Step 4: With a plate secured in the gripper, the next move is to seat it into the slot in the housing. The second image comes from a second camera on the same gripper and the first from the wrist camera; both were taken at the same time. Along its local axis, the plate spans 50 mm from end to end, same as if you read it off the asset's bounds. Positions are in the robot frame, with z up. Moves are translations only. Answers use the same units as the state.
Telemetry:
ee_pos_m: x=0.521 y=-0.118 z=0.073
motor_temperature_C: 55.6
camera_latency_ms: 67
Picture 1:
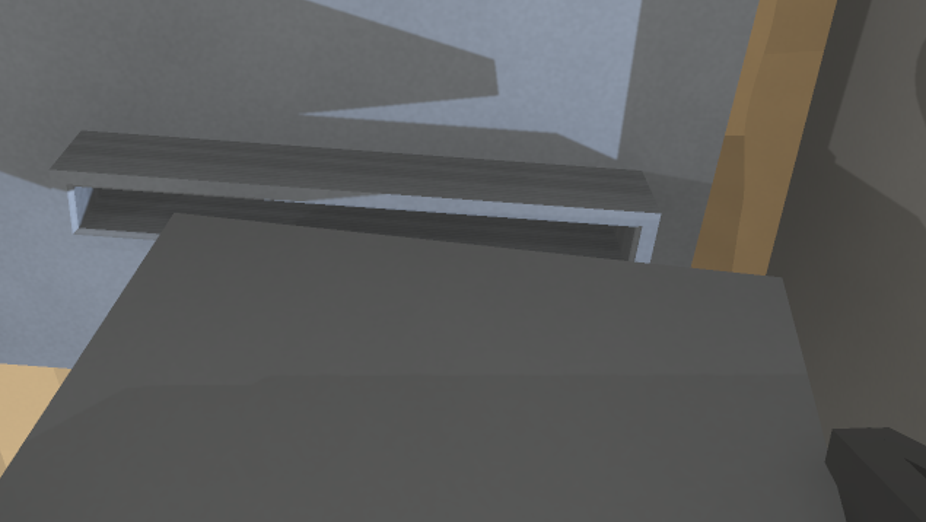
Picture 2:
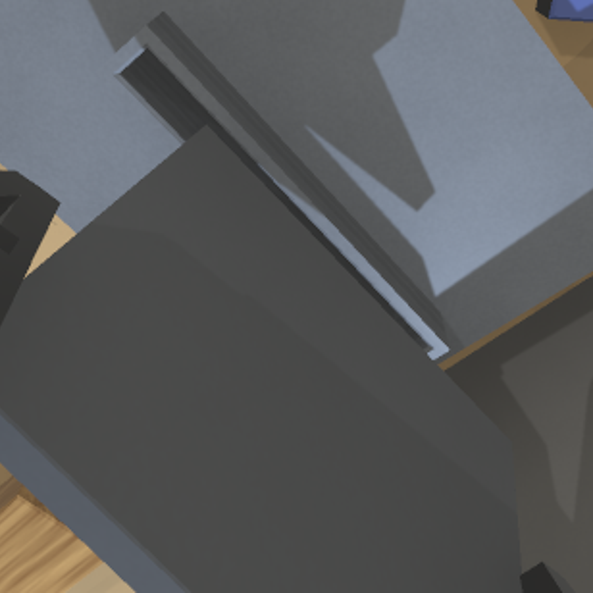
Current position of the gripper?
x=0.521 y=-0.118 z=0.073
